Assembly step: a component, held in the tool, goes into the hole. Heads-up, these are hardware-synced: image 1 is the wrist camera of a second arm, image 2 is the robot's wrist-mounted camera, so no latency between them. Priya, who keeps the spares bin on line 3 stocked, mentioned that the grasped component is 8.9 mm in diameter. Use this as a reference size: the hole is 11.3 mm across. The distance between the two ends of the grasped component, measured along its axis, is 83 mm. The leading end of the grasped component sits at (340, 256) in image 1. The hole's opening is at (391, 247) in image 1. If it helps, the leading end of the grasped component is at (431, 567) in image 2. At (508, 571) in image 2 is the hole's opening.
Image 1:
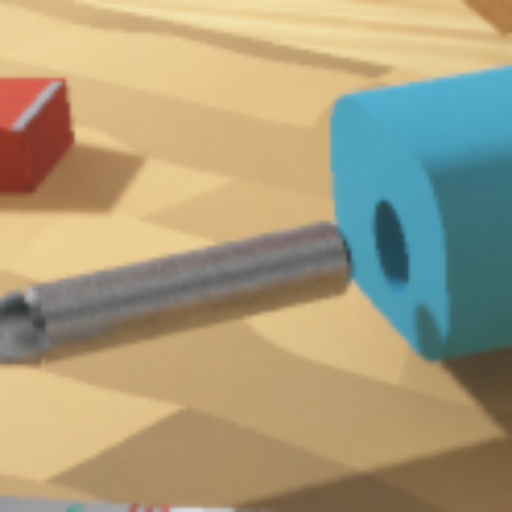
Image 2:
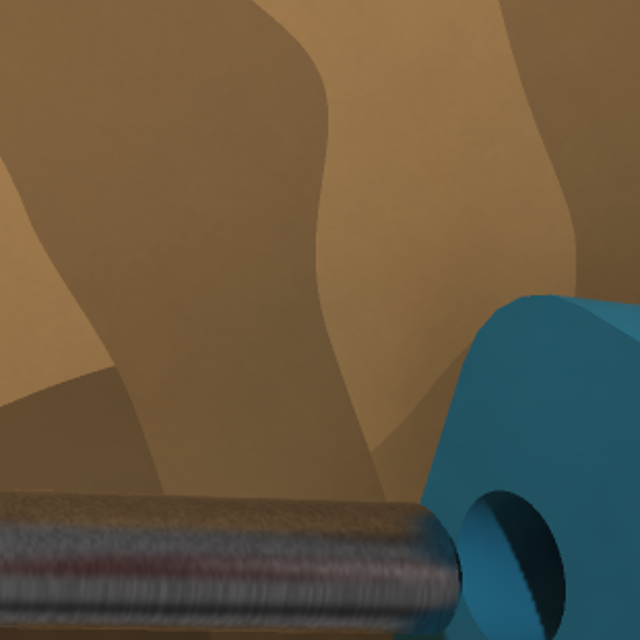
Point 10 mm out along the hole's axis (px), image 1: (310, 263)
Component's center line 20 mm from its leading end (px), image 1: (178, 293)
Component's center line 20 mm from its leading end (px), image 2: (169, 561)
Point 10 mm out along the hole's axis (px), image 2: (383, 561)
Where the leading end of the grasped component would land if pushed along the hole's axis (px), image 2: (508, 573)
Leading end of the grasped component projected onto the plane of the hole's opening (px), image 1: (391, 246)
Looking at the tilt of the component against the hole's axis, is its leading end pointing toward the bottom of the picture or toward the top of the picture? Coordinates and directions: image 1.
Up
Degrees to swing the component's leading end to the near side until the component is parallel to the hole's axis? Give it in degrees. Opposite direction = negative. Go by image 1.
3
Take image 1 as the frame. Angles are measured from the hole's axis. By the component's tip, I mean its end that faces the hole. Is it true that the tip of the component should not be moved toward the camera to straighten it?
No
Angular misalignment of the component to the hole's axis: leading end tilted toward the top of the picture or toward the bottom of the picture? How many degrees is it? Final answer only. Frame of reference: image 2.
3° up
